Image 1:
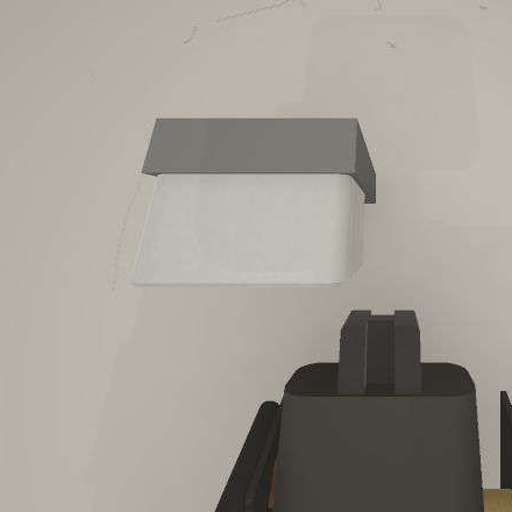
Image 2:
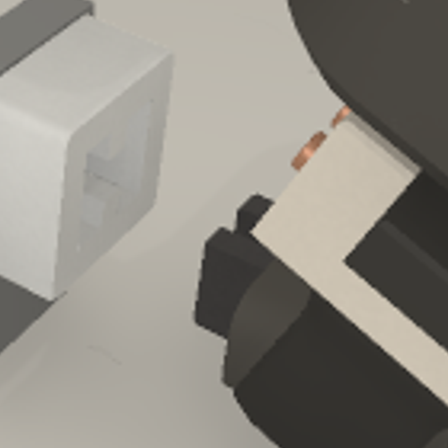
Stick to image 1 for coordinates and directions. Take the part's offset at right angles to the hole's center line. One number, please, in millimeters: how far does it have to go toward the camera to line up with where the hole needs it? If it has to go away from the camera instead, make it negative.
+14.4 mm
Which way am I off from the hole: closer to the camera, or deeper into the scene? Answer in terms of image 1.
Deeper into the scene.
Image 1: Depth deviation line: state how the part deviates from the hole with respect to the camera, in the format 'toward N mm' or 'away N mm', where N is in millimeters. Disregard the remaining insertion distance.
away 14.4 mm
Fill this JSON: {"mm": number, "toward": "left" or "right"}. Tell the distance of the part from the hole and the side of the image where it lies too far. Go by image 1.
{"mm": 17.3, "toward": "right"}
